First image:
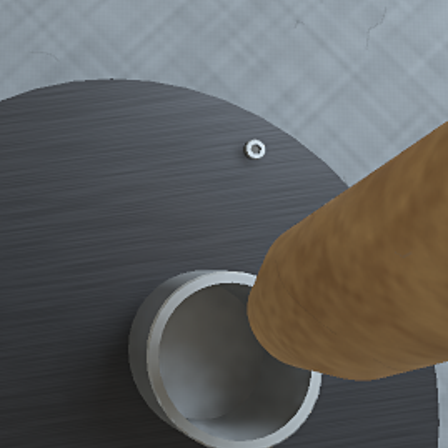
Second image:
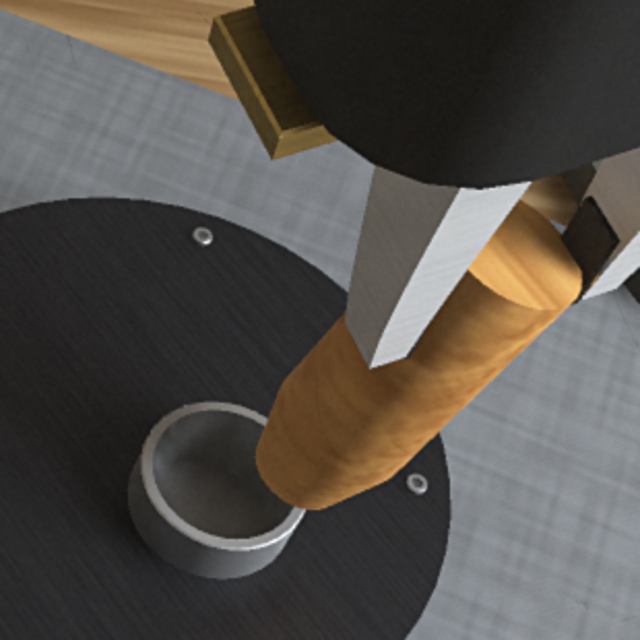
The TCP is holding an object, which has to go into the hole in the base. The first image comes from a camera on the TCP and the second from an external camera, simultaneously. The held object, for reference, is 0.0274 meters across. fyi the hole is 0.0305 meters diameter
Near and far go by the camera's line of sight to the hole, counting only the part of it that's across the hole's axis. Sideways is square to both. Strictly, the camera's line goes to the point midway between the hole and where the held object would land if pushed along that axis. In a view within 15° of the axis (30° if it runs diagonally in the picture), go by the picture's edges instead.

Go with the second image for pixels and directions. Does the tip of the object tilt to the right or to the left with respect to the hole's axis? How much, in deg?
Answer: 9.9° left

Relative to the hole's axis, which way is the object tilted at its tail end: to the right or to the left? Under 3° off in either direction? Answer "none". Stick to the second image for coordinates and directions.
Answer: right

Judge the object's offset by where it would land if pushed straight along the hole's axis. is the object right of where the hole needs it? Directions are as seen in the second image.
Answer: yes

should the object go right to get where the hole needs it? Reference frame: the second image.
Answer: no

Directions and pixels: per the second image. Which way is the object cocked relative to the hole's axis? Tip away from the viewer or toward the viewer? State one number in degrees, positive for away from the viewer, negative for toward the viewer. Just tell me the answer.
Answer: -12.3
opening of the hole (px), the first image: (235, 360)
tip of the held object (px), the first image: (296, 317)
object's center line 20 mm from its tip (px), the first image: (353, 291)
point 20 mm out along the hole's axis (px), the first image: (282, 374)
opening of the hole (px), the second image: (225, 473)
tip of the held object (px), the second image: (296, 470)
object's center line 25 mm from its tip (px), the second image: (364, 400)
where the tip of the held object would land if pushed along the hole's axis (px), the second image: (283, 492)
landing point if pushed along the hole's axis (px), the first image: (274, 314)
